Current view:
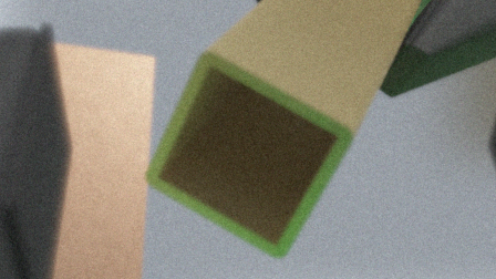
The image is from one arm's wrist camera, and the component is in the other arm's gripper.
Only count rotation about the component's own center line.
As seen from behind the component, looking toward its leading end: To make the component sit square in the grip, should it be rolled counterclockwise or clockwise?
Counterclockwise
